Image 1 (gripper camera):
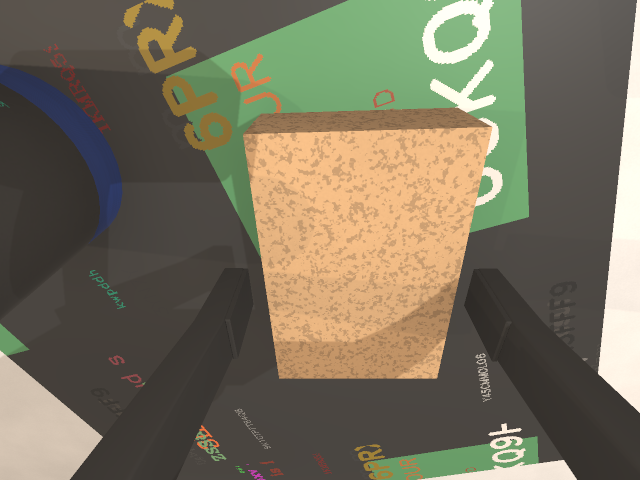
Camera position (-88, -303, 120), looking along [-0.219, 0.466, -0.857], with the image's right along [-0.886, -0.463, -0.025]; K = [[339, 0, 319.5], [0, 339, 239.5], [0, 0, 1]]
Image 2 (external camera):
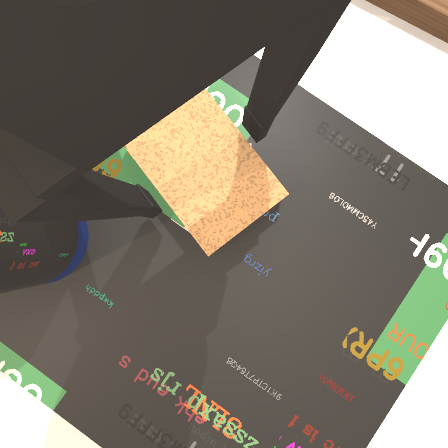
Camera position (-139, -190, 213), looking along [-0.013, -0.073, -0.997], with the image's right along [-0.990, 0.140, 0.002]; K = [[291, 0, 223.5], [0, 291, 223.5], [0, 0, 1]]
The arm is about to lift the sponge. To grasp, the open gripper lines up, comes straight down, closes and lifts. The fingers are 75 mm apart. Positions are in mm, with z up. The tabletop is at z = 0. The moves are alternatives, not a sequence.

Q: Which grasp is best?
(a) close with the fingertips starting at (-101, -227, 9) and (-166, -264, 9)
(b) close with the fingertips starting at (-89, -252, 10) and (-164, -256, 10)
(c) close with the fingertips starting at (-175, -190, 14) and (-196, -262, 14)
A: (a)
